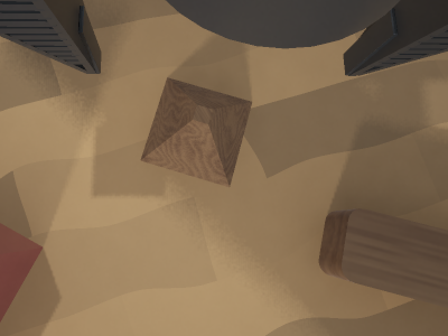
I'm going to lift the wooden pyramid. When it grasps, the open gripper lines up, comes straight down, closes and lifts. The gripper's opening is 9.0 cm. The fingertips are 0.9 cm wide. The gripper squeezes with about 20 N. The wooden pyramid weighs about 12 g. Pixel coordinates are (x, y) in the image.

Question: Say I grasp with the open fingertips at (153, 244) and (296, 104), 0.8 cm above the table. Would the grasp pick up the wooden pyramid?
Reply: No
